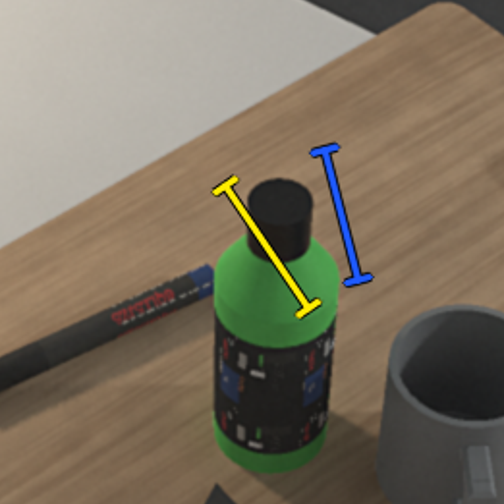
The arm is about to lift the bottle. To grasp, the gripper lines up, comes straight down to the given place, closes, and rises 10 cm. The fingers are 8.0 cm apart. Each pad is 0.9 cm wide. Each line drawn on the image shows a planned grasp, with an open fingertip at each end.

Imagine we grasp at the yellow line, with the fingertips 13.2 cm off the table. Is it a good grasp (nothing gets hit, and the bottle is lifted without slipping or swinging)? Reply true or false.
true
